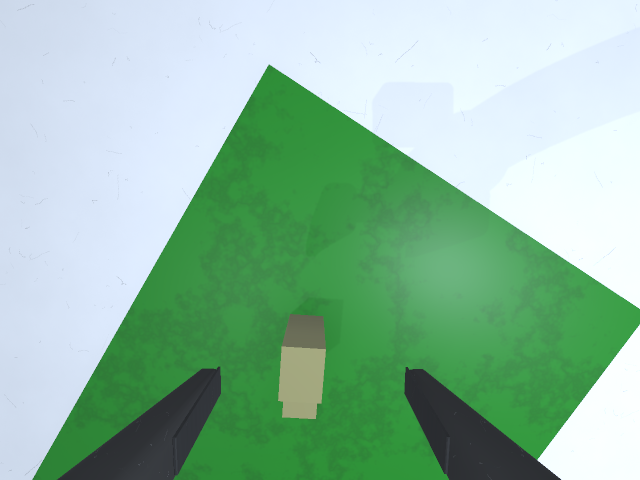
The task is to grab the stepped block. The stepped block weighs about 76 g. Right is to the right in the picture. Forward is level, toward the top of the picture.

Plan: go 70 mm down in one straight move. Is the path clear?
Yes.
